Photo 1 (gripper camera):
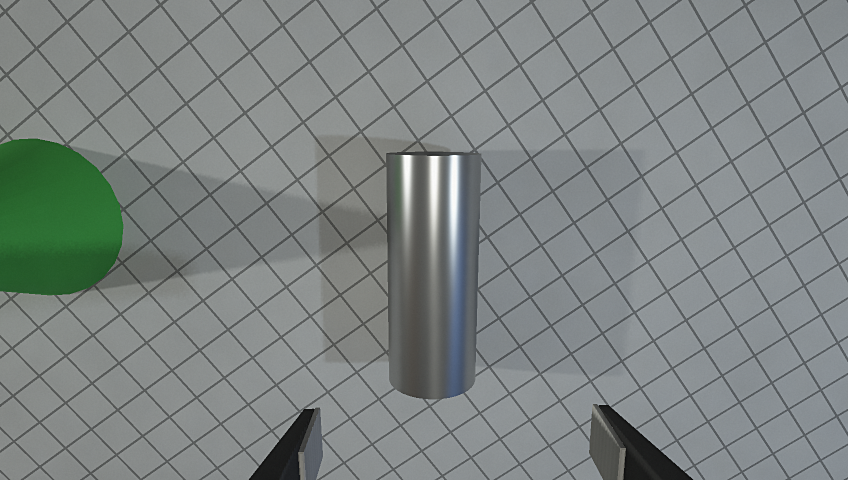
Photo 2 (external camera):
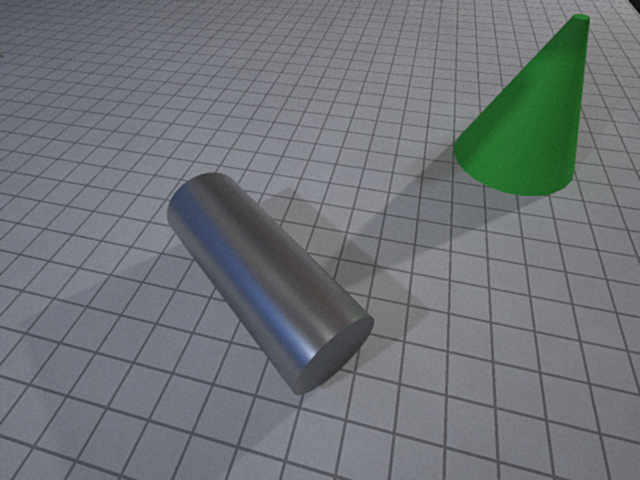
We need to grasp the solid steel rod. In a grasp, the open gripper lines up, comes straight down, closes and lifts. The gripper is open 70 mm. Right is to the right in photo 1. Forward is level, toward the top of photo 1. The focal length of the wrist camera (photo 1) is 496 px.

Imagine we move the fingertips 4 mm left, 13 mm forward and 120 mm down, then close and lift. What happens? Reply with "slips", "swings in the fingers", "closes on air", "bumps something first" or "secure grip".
secure grip

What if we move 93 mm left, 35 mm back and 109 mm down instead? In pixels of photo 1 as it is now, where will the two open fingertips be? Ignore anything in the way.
[178, 364] and [321, 362]

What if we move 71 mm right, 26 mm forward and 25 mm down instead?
[570, 302] and [804, 300]

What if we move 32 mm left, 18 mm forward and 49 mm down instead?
[255, 303] and [455, 301]

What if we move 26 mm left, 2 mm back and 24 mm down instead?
[251, 390] and [478, 387]
